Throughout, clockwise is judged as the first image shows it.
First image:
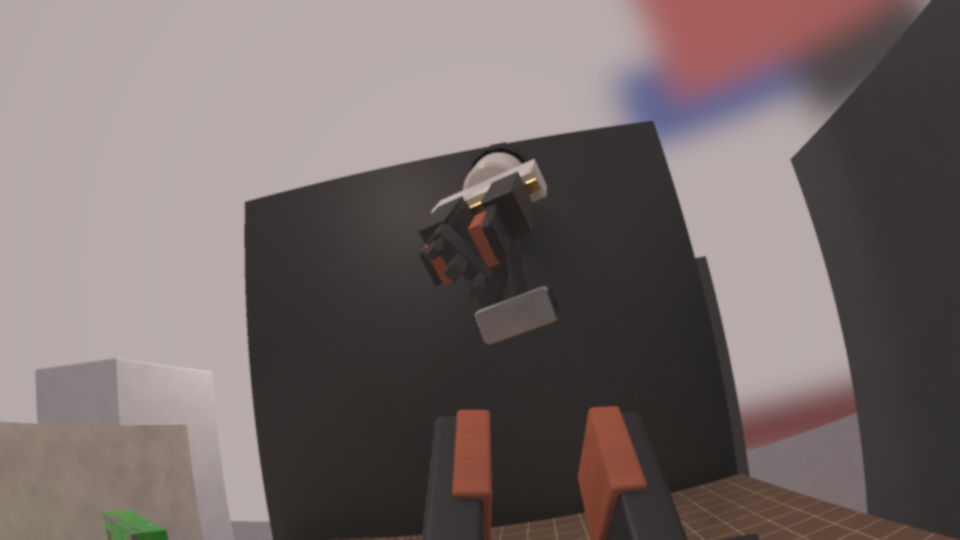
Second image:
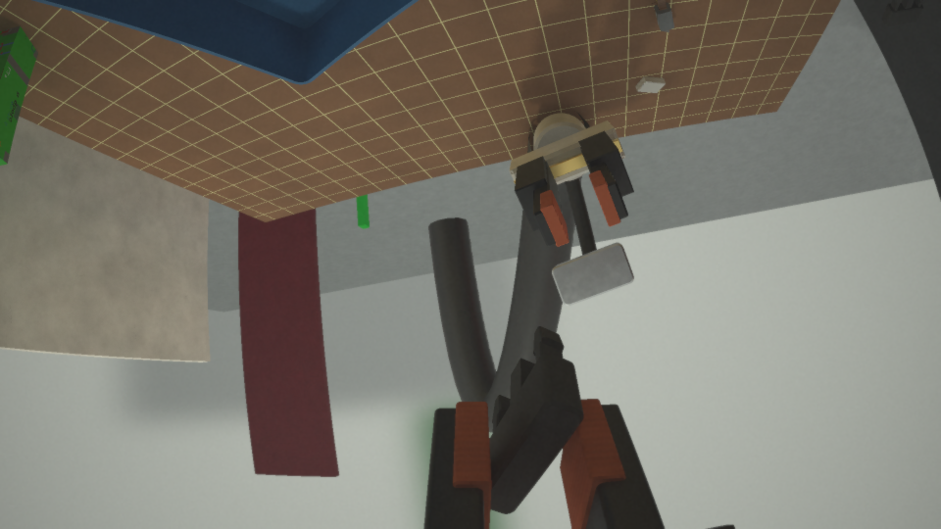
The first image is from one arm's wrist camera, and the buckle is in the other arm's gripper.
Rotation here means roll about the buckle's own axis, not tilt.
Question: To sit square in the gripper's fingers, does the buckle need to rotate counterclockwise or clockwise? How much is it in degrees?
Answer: Clockwise, 24°

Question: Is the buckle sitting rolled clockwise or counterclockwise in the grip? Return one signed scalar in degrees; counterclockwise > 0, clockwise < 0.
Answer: +24
